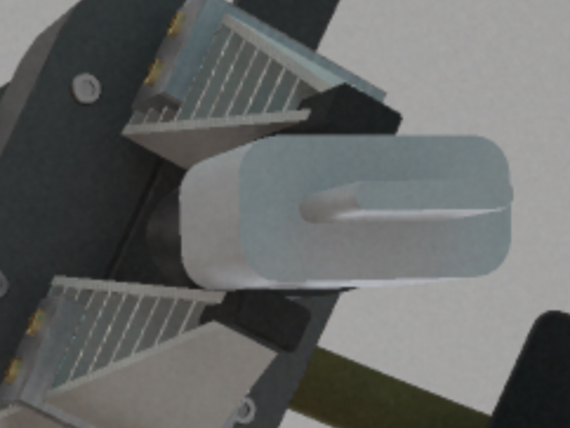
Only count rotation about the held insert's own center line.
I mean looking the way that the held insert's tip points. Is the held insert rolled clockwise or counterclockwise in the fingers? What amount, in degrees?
Clockwise, 28°
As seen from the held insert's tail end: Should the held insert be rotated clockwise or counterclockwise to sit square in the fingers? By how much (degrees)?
Counterclockwise, 28°
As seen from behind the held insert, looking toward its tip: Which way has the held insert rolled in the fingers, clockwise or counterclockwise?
Clockwise
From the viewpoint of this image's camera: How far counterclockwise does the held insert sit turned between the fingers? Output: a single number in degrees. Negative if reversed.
28
